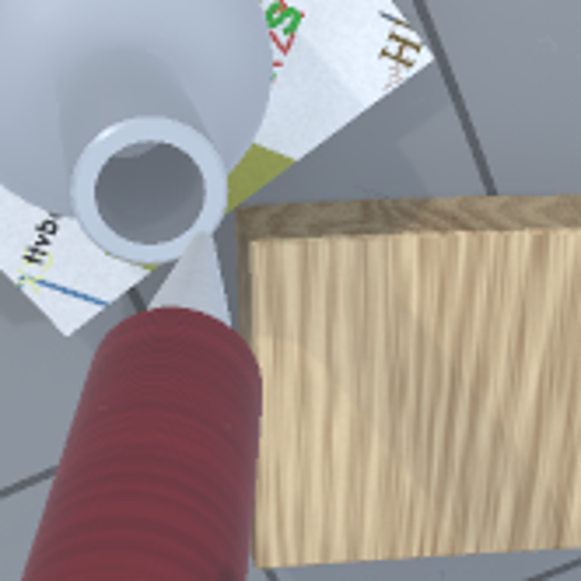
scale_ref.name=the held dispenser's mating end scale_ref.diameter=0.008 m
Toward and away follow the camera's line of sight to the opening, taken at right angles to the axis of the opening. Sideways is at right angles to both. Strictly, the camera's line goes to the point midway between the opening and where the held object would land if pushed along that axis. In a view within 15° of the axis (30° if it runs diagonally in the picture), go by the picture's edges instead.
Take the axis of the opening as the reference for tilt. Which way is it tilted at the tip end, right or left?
right
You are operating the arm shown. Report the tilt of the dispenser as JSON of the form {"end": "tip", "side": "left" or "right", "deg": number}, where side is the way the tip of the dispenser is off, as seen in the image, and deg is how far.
{"end": "tip", "side": "right", "deg": 10.7}
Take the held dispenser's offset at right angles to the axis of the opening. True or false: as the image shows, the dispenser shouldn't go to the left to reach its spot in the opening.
False
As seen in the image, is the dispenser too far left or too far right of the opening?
Too far right
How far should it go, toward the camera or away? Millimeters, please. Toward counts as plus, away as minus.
+1.3 mm
